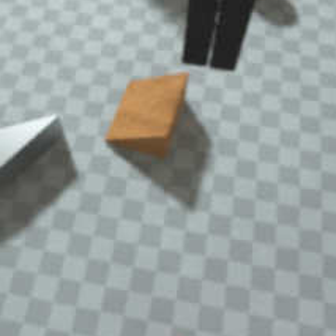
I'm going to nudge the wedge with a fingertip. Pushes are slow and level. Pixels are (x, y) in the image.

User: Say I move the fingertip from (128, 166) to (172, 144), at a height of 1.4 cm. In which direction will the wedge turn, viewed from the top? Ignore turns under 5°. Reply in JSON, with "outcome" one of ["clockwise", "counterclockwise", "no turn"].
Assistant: {"outcome": "counterclockwise"}
